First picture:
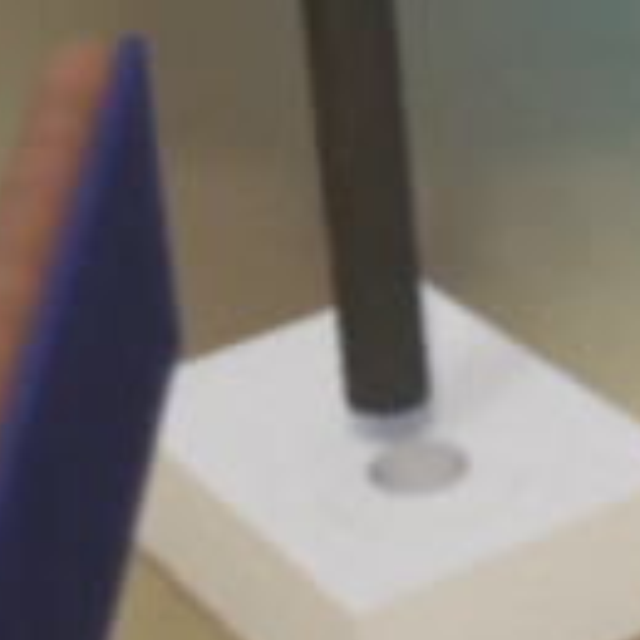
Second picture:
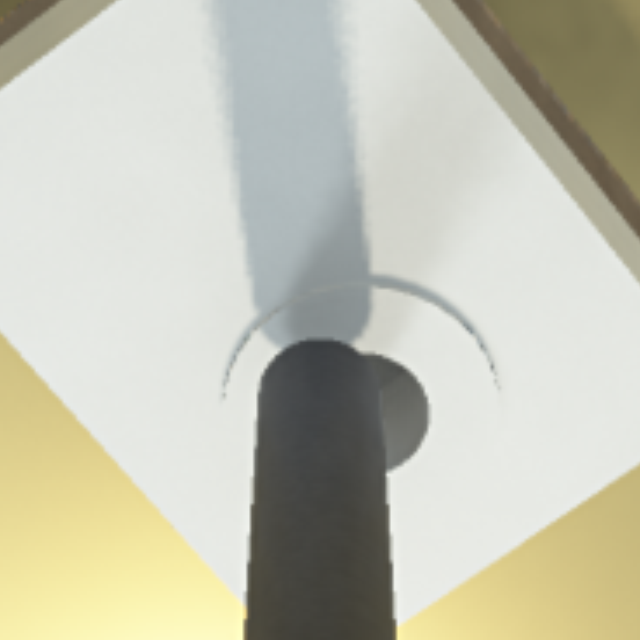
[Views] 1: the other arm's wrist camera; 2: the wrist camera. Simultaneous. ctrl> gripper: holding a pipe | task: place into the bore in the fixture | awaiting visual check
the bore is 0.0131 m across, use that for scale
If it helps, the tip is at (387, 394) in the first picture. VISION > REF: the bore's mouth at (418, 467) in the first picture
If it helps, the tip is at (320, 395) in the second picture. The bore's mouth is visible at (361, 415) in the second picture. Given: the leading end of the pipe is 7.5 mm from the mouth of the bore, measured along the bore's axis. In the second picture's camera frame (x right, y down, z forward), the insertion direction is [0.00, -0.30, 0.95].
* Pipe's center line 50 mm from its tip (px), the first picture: (350, 31)
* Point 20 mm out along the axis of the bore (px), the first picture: (405, 329)
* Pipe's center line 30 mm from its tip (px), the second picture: (320, 564)
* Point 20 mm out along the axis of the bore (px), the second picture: (365, 519)
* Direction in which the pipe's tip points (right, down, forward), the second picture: [0.00, -0.30, 0.95]
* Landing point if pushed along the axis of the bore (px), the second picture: (320, 360)
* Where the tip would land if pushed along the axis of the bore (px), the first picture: (392, 444)
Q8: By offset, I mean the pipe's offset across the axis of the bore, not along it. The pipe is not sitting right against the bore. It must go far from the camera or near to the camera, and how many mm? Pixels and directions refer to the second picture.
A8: Far from the camera, by 5.8 mm.
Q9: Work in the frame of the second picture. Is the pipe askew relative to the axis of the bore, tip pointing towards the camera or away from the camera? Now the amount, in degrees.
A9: 0°
